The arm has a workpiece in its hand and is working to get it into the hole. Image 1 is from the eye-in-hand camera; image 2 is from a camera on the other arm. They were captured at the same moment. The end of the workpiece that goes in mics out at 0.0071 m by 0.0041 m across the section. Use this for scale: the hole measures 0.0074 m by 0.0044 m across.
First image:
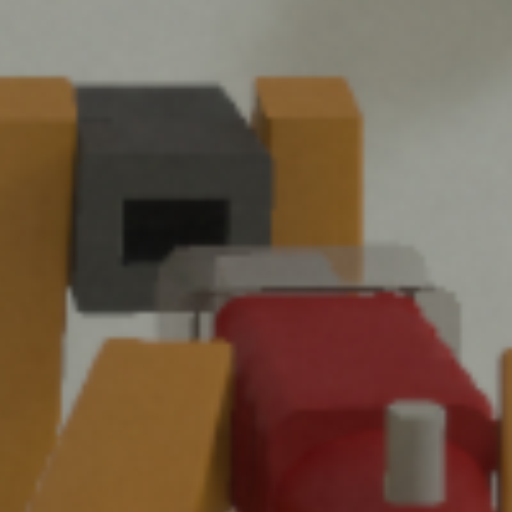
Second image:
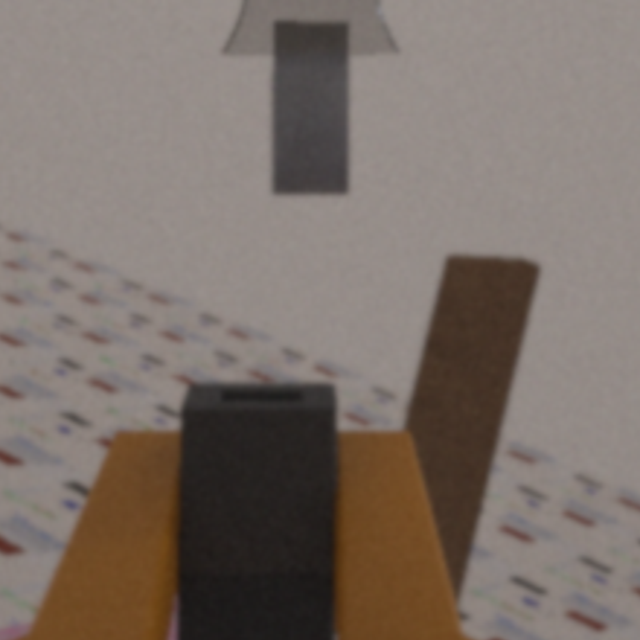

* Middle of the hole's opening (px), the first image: (175, 232)
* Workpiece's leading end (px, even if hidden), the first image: (266, 285)
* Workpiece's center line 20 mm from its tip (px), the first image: (307, 361)
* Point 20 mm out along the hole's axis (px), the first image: (203, 295)
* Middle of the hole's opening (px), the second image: (260, 395)
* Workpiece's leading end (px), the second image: (310, 193)
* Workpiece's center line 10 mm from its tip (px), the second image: (310, 84)
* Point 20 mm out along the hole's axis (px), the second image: (263, 171)
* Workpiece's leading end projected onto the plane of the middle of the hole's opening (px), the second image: (308, 395)
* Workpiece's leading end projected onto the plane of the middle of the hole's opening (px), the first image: (235, 230)
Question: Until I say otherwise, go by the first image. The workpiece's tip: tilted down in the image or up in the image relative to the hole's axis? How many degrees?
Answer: 0.1° up
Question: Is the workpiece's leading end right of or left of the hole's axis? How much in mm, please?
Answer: 4.3 mm right
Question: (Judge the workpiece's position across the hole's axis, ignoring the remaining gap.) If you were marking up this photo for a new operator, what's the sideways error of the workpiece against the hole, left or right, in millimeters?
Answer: Right, 4.3 mm
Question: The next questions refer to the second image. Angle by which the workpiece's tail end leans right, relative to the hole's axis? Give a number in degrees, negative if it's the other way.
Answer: -0.2
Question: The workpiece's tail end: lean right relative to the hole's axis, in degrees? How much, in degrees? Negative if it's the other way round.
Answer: -0.2
